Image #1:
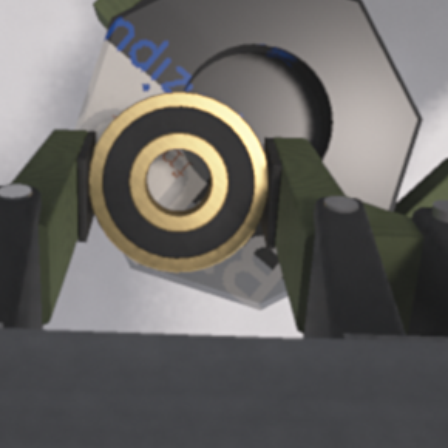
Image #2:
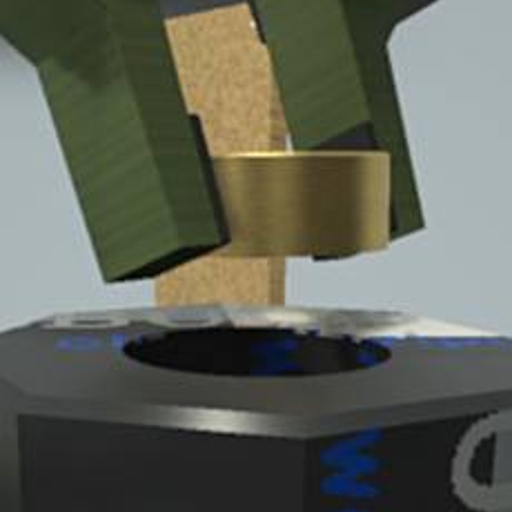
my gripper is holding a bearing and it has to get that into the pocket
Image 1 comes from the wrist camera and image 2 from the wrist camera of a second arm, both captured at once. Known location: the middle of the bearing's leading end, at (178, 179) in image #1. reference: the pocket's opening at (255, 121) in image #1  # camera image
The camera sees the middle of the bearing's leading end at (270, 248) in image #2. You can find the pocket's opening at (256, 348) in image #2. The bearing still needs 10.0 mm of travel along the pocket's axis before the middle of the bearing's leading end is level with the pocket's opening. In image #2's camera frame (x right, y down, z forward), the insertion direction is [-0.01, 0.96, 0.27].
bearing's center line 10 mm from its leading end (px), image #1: (178, 181)
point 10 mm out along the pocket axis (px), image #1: (260, 117)
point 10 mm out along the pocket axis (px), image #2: (258, 264)
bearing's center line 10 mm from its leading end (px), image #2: (269, 172)
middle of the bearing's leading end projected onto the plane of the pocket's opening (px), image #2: (269, 322)
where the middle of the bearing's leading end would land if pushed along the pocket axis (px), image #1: (178, 178)

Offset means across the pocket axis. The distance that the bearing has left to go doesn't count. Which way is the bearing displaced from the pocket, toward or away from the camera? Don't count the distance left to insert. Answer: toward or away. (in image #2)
away

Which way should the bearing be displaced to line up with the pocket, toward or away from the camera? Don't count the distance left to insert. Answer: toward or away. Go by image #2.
toward

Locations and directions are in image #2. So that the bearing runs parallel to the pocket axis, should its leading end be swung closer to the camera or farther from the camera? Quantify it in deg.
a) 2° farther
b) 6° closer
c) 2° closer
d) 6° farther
a

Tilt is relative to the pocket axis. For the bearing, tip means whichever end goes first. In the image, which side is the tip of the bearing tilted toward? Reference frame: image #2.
Right

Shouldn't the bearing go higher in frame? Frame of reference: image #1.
Yes

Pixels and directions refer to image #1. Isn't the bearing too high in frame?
No
